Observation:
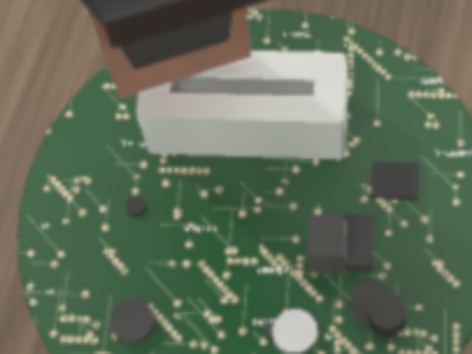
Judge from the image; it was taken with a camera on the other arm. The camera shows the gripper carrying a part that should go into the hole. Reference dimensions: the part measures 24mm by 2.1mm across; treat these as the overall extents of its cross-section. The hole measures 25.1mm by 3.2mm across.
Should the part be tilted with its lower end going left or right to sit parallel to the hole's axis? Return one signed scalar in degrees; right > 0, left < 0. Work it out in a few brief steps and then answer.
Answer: Lower end at [184, 73]
10 mm back along its center line: [178, 47]
If it were straight, that would be at [177, 43]
The difference has a component of 0.3 px right
At about 6.0 px/mm, that's 0.3 / 6.0 = 0.0 mm
Its top leans asin(0.0 / 10) = 0° that way
So: 0
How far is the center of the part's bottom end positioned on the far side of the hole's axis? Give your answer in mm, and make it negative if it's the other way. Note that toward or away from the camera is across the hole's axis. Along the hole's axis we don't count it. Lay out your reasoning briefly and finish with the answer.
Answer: Lower end at [184, 73], hole at [241, 84]
Gap along the axis ≈ 1.4 mm
Pushed straight in, it lands at [185, 77]
Its miss has a component of 19.1 px farther from the camera
Scale that way ≈ 4.97 px/mm
Offset = 19.1 / 4.97 = 3.8 mm
So: 3.8
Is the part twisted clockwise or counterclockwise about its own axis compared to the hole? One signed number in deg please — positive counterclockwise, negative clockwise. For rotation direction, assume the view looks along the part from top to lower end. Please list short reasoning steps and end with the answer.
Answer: Across its lower end, its midline runs from [117, 94] to [250, 52]
Matched to the hole, that would run from [115, 70] to [253, 75]
So it's rolled about 22° counterclockwise
So: 22
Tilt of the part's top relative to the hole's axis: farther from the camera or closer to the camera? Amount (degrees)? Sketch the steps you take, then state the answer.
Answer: If it were straight, the part would be seen about 31° from end-on
It's seen about 26° from end-on
Its top leans 31 - 26 = 5° closer to the camera, so its lower end points farther from the camera
So: 5° closer
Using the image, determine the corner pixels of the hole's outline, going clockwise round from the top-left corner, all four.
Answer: [171, 74], [314, 78], [313, 94], [169, 90]
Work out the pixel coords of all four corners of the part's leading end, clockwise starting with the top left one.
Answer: [116, 88], [248, 47], [252, 57], [119, 99]
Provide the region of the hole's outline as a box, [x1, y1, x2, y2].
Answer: [169, 74, 314, 94]
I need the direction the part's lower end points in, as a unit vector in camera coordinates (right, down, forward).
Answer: [0.03, 0.45, 0.89]
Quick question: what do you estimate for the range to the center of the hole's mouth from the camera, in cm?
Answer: 23.6 cm
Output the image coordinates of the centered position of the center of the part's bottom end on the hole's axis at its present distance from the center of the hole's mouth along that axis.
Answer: [241, 80]
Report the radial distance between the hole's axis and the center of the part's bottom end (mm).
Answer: 10.1
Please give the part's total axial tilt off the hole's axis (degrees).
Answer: 5
